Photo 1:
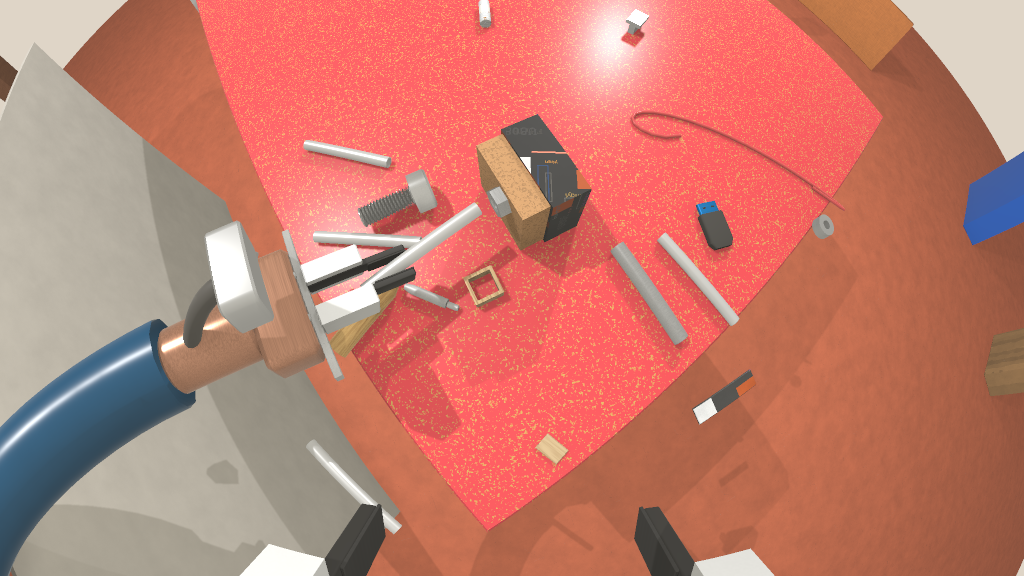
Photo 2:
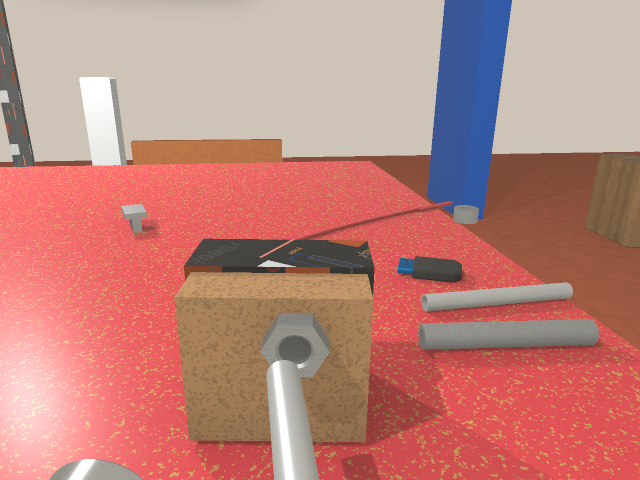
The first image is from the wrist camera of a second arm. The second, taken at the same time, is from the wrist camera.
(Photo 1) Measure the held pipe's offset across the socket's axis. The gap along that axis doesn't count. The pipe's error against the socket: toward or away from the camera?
Away
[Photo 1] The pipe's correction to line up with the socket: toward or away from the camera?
Toward
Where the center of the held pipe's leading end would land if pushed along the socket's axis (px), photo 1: [491, 201]
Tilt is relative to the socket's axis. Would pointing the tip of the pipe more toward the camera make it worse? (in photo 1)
No
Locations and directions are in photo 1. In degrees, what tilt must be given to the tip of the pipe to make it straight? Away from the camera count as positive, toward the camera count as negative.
-4.1°
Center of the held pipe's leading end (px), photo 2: [282, 374]
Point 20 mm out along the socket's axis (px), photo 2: [291, 386]
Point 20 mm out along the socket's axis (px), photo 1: [471, 215]
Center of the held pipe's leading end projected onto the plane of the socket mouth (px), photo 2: [285, 354]
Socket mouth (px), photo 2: [294, 352]
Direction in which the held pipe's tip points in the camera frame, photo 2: [-0.15, -0.33, 0.93]
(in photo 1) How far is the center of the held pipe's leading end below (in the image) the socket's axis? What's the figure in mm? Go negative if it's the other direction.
-3
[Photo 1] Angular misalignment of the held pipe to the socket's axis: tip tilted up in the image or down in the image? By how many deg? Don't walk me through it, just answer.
Up, 8.0 degrees
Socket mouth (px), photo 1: [493, 204]
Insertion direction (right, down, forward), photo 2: [0.00, -0.34, 0.94]
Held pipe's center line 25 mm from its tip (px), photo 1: [451, 226]
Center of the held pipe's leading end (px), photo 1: [477, 208]
